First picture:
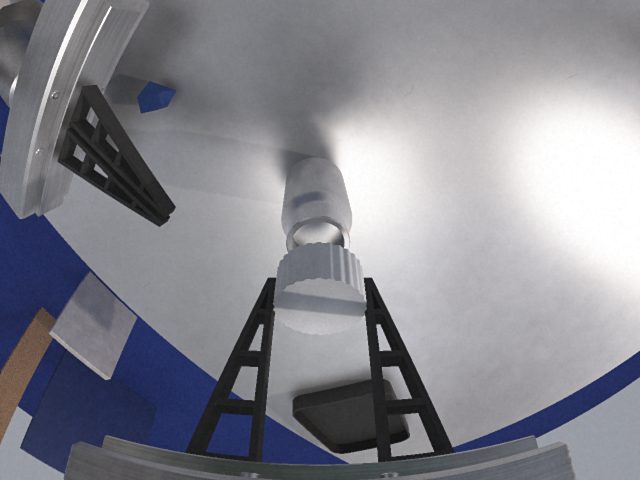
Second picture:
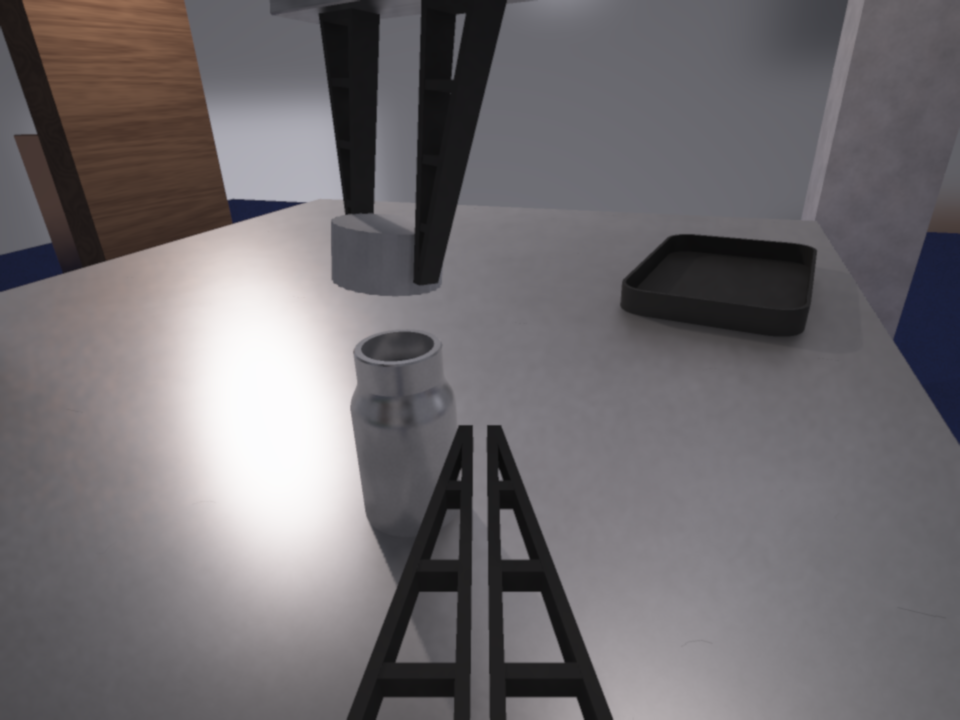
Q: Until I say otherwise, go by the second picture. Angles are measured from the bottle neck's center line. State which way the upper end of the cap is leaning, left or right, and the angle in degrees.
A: Right, 7.1 degrees
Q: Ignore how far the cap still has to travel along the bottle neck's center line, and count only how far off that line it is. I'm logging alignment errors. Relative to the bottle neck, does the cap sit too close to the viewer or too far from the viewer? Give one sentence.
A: It sits too close to the viewer.
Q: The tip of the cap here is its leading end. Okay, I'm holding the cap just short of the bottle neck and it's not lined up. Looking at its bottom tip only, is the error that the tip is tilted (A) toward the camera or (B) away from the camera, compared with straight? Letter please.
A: A
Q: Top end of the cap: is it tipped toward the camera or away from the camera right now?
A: away
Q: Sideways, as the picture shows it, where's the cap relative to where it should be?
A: Too far left
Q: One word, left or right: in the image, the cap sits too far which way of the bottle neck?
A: left
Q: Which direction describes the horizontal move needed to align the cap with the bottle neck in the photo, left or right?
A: Right
